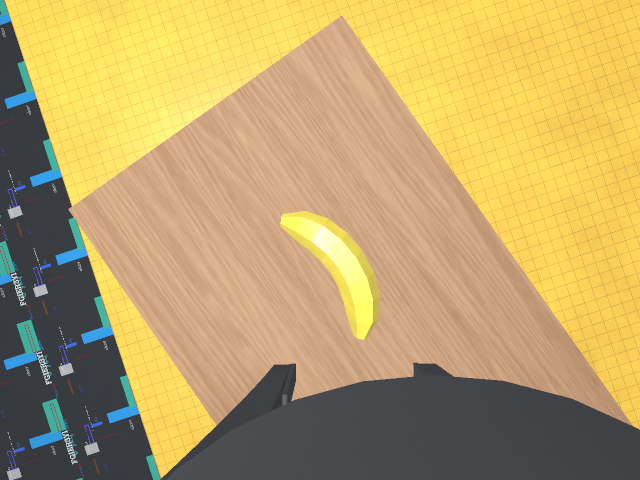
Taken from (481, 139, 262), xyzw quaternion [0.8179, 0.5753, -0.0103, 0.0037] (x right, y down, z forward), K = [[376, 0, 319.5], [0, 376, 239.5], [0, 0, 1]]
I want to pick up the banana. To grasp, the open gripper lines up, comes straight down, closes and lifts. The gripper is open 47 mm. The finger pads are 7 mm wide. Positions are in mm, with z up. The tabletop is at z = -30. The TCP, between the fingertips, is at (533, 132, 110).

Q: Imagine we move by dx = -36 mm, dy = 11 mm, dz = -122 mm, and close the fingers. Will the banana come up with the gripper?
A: No

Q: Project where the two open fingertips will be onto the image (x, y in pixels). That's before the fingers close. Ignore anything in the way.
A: (308, 262) and (372, 262)

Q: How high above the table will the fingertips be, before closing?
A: 18 mm

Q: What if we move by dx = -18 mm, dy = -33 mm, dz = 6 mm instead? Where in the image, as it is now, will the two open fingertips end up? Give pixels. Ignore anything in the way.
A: (198, 362) and (319, 362)

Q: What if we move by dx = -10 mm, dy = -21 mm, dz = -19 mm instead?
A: (249, 351) and (352, 350)

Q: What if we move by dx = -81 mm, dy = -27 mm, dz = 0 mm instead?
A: (165, 206) and (280, 204)

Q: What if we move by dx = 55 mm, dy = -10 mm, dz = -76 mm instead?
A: (321, 419) and (400, 419)

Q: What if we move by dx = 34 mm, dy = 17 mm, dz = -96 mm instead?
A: (349, 361) and (421, 361)

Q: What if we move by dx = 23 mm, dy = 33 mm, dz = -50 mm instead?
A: (375, 360) and (464, 359)

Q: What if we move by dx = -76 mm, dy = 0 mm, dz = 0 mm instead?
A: (232, 194) and (348, 192)

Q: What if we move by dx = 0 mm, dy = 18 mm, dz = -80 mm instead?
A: (333, 317) and (410, 317)
